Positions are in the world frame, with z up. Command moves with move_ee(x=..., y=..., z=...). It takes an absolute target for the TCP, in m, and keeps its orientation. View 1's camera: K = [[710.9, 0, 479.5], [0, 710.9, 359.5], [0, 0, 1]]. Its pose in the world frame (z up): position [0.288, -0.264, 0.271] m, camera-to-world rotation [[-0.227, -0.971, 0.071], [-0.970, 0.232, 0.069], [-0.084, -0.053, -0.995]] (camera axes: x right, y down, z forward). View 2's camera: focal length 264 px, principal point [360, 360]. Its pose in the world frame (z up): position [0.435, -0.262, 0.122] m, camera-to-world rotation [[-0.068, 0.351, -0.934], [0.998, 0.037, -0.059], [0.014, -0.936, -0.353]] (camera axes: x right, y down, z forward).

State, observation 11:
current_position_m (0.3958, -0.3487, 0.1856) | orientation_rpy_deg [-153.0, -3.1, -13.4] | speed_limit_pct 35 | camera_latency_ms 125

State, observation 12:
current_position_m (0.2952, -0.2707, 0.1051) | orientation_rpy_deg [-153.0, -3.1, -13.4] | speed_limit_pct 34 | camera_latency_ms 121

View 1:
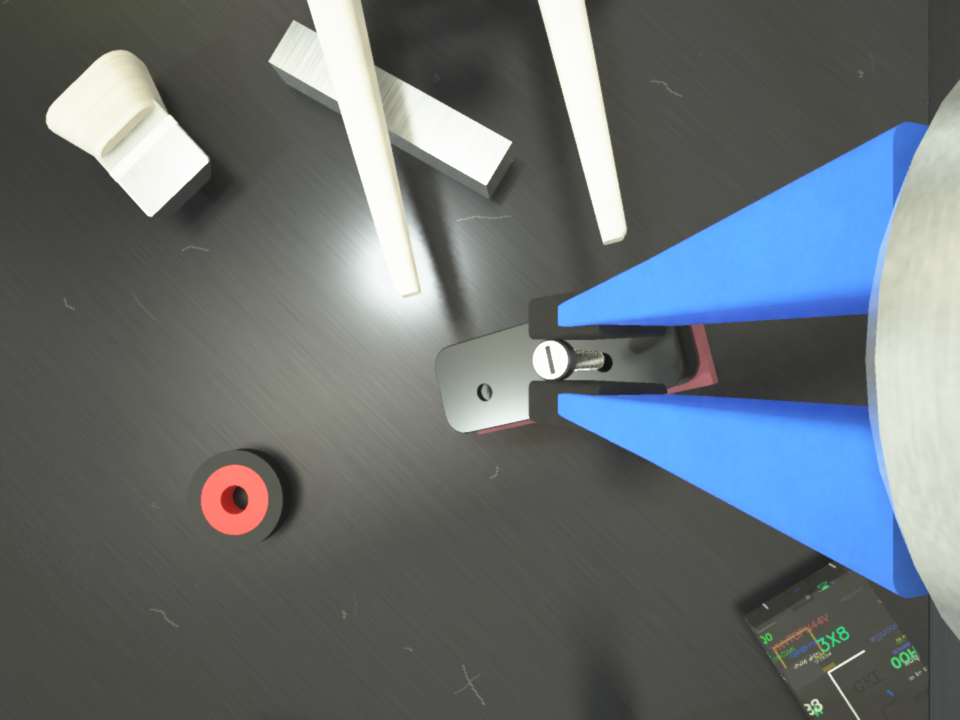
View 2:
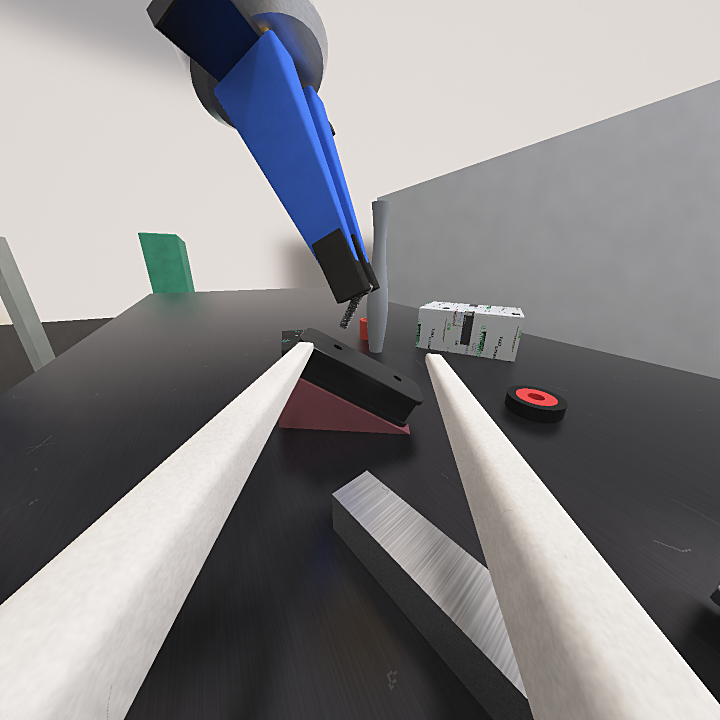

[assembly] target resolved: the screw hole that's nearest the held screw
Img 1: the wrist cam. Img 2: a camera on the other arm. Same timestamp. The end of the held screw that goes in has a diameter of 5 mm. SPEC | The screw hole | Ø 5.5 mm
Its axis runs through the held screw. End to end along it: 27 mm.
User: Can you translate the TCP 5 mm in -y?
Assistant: move_ee(x=0.2952, y=-0.2757, z=0.1051)
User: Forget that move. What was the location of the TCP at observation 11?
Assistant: (0.3958, -0.3487, 0.1856)
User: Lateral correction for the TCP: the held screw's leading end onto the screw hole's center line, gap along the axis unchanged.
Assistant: move_ee(x=0.2944, y=-0.2681, z=0.1038)
